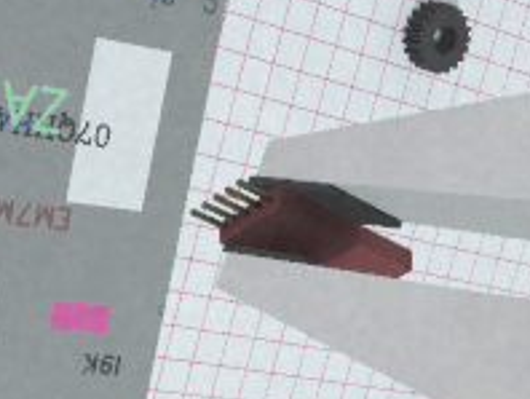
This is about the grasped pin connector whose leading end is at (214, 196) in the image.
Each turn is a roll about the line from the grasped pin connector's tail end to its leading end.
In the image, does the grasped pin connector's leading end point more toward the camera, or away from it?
Toward
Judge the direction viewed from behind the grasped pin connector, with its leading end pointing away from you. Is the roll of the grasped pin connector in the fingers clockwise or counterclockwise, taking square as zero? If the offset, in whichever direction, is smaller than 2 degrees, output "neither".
Clockwise
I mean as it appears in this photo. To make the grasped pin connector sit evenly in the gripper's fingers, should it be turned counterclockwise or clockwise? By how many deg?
Clockwise, 29 degrees
